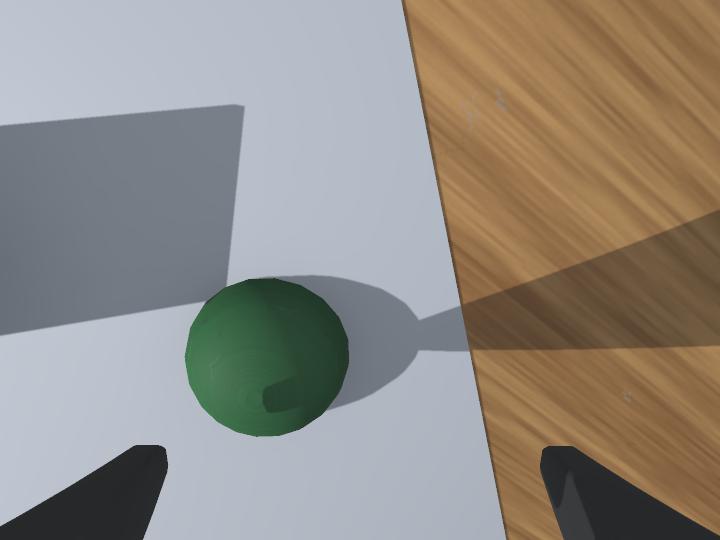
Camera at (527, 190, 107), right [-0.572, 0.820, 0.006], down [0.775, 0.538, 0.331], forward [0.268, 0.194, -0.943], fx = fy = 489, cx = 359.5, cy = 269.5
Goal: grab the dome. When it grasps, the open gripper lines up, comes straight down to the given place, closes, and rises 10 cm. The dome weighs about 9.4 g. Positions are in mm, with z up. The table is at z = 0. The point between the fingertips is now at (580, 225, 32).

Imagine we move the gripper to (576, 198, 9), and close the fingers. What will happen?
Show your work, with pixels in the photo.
Open fingertips: (101, 314) and (422, 315)
Their height above the table: 9 mm
Way in: clear.
The fingers overlap it by 7 mm from their tips.
They meet a corner or a slope.
That's too steep for friction to hold.
Answer: It slips out as the fingers close.

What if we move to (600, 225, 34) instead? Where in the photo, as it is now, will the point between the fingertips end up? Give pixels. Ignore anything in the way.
(294, 535)

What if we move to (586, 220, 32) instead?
(312, 468)

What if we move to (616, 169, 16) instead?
(45, 396)
